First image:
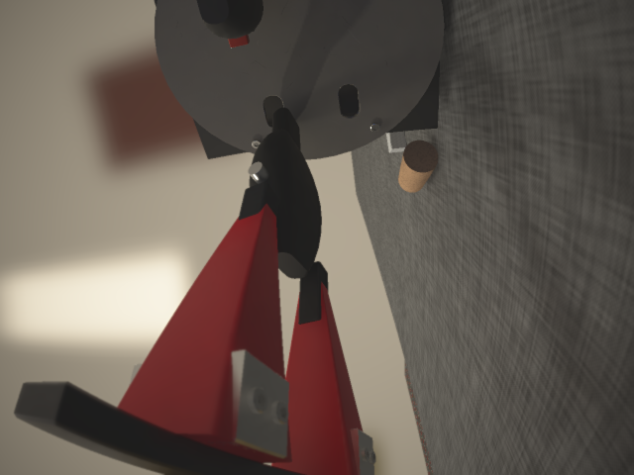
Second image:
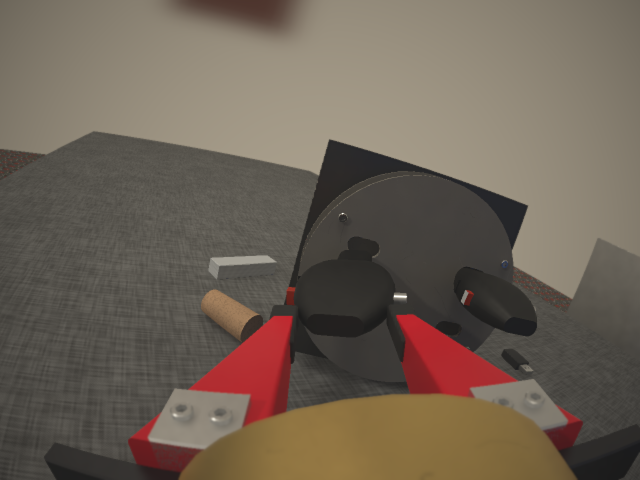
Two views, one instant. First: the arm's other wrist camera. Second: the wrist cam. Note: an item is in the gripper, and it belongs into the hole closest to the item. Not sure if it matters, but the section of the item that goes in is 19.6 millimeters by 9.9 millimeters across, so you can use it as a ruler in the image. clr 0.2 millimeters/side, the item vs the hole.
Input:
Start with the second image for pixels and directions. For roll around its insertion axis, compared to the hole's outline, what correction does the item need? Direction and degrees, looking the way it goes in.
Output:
Clockwise 16°

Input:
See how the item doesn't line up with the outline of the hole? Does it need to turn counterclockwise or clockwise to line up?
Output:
clockwise

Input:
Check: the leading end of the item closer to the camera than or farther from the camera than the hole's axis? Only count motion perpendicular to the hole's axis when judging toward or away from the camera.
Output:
farther

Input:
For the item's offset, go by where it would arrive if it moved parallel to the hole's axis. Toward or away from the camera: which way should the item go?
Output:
Toward the camera

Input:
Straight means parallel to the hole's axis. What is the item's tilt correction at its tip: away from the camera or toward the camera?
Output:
The tip needs 6° toward the camera.

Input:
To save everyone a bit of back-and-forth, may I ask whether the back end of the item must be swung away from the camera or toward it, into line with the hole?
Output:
Away
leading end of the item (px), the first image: (286, 117)
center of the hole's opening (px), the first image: (274, 112)
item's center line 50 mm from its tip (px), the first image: (287, 184)
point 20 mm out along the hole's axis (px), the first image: (272, 129)
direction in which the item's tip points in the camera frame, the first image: [-0.07, -0.82, 0.57]
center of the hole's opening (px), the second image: (363, 247)
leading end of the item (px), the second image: (356, 256)
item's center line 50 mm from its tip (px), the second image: (347, 285)
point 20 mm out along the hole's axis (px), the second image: (367, 258)
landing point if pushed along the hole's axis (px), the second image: (355, 254)
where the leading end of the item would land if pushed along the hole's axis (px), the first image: (286, 115)
